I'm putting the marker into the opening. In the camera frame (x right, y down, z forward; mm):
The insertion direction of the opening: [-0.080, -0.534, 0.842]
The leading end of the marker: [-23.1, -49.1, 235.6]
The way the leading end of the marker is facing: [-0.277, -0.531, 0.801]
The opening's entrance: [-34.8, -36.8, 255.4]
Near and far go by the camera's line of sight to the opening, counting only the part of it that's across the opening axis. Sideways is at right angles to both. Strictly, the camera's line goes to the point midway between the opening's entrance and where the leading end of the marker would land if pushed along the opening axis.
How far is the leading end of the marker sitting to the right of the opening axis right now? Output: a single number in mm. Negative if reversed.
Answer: 8.5

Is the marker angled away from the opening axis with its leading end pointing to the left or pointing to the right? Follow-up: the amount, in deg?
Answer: left, 12°

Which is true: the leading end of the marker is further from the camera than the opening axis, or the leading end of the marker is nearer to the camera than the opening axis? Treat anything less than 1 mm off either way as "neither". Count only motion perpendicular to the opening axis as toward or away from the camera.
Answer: nearer
